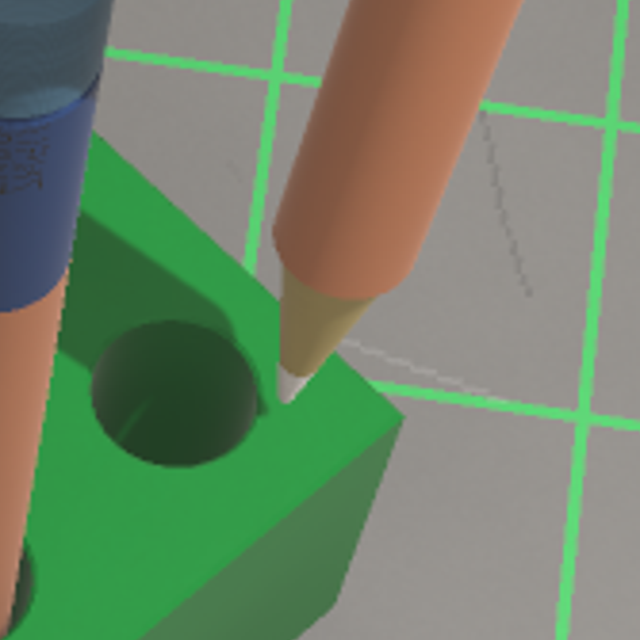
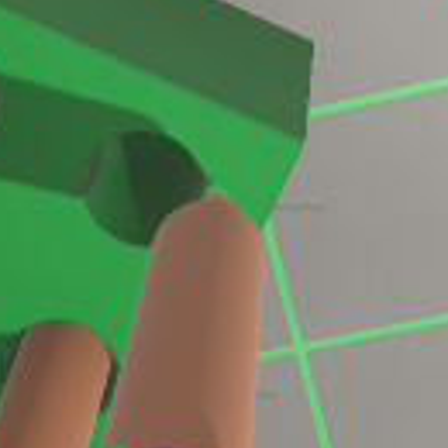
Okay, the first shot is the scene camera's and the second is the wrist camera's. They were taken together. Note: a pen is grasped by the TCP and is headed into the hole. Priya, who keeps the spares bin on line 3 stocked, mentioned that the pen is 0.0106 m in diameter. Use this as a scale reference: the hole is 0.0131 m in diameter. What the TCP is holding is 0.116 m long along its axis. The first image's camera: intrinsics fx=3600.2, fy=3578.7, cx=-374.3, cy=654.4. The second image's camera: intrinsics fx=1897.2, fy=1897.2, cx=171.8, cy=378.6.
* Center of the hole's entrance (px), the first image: (174, 390)
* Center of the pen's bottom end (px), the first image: (285, 397)
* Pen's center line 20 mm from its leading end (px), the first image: (339, 253)
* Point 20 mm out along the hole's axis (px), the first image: (203, 266)
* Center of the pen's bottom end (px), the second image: (218, 192)
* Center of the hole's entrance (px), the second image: (142, 190)
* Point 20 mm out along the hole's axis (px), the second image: (121, 263)
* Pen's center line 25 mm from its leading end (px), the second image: (206, 263)
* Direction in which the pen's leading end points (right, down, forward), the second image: [0.07, -0.35, 0.93]
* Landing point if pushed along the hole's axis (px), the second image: (220, 181)
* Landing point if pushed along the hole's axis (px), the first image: (279, 417)

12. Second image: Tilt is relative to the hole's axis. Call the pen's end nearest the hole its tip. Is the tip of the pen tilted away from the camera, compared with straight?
Yes

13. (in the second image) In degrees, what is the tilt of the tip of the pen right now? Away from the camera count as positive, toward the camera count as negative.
+5.9°

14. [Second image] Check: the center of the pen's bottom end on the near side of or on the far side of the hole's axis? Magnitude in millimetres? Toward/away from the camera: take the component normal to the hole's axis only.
Near side, 3.2 mm

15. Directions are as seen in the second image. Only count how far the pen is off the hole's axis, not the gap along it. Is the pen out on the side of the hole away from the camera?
No

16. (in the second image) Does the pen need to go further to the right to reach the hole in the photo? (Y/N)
N

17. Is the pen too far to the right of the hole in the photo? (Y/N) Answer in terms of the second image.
Y

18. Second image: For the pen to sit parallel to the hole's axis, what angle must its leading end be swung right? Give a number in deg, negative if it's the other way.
0.2
